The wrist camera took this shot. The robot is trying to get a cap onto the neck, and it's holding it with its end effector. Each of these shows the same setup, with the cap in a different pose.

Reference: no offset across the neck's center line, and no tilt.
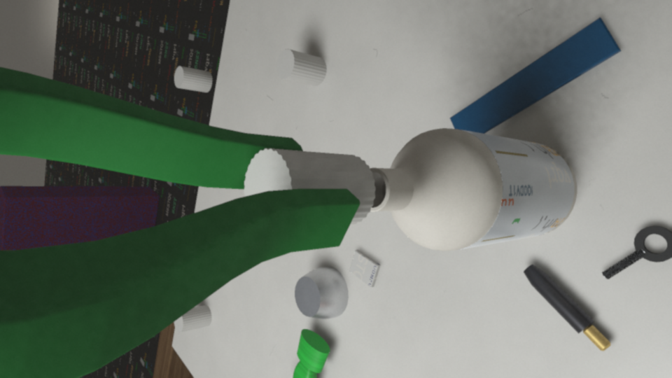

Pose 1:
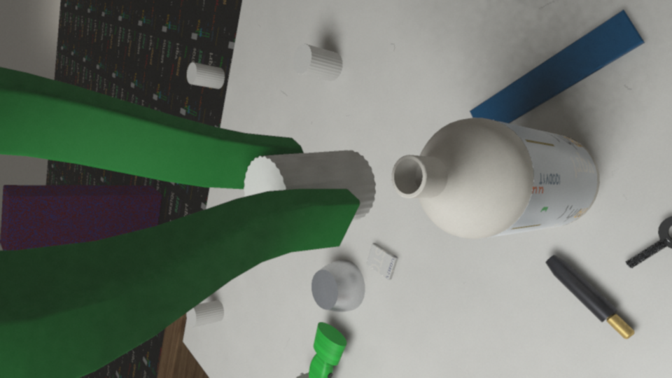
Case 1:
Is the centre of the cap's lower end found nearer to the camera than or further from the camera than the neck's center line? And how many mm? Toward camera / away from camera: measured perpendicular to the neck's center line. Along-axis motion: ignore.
further, 6 mm

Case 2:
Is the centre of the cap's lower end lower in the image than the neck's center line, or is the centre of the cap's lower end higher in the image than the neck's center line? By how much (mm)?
lower, 3 mm

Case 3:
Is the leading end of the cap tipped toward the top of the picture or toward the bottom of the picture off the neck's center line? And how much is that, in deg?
up, 6°

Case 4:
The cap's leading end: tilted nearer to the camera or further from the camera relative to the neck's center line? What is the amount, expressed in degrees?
nearer, 3°
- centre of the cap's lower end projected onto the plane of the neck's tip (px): (394, 185)
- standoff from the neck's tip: 21 mm

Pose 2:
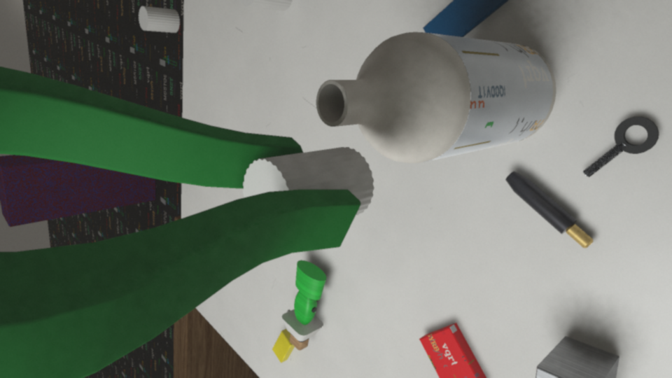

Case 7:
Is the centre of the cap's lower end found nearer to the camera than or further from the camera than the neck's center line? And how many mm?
nearer, 3 mm

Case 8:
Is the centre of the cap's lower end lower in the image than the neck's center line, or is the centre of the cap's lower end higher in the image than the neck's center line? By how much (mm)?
lower, 24 mm

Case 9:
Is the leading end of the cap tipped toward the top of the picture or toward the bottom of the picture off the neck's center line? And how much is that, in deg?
0°

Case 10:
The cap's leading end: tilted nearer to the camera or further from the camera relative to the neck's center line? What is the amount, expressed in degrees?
0°
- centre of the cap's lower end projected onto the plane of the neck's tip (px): (348, 181)
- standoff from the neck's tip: 0 mm

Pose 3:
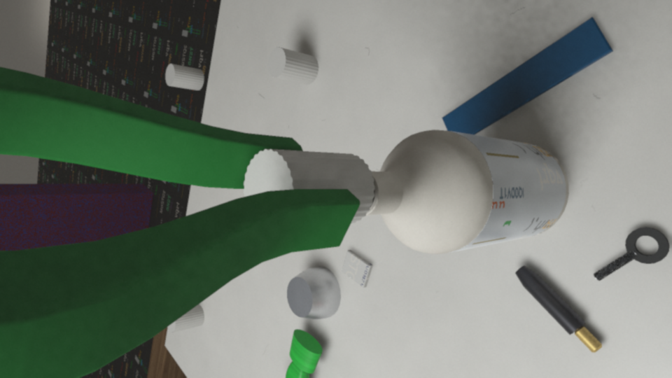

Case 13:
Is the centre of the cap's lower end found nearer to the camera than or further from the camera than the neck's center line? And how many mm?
0 mm

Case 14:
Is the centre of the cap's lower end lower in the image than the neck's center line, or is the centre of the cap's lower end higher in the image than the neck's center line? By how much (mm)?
higher, 2 mm

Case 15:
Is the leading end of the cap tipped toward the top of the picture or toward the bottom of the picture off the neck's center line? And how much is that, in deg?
up, 1°

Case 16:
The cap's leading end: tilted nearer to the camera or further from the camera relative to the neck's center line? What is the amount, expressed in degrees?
further, 1°
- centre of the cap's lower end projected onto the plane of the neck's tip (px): (362, 188)
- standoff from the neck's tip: 6 mm

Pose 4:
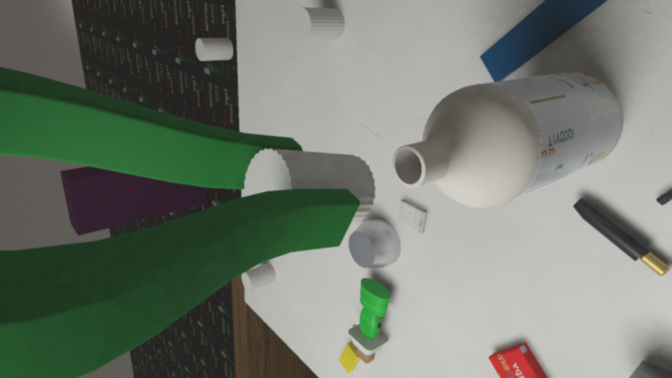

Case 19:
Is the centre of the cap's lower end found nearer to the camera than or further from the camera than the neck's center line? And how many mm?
further, 5 mm

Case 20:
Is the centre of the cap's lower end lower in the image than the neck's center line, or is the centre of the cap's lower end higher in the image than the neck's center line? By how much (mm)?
lower, 2 mm

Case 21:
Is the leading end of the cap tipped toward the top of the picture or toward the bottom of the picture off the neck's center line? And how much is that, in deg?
down, 11°

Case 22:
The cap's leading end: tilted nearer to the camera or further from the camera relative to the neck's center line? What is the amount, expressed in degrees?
further, 8°
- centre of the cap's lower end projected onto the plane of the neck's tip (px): (398, 175)
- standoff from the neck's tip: 22 mm

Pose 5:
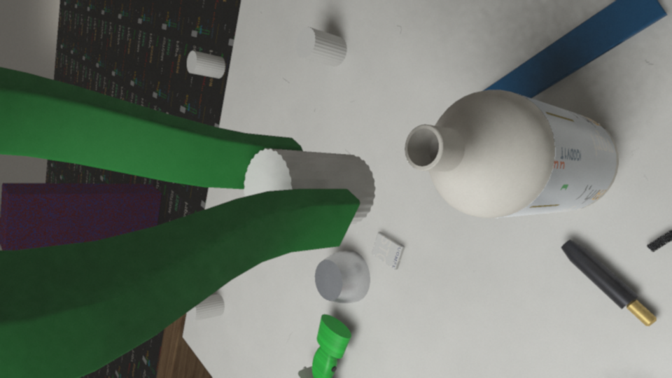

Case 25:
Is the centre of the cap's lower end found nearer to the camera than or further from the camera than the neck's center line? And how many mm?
further, 15 mm

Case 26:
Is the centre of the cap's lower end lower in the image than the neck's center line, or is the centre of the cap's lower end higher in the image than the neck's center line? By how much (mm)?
lower, 14 mm

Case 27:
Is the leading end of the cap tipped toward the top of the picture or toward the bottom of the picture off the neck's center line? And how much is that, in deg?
0°

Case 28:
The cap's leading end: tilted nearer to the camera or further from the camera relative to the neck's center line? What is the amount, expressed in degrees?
0°
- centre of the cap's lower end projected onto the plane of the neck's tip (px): (383, 189)
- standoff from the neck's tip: 17 mm

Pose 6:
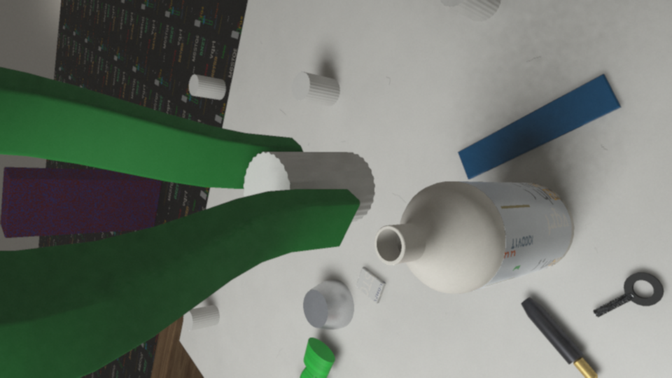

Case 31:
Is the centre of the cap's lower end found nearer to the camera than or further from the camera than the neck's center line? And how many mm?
nearer, 8 mm

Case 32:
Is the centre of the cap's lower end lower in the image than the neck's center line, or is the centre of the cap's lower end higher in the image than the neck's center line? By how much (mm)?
higher, 20 mm

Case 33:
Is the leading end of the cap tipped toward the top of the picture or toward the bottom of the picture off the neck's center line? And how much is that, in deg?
up, 3°

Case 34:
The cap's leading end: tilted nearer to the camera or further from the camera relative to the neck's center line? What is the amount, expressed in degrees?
nearer, 1°
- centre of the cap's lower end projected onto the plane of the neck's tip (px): (403, 187)
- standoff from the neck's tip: 27 mm
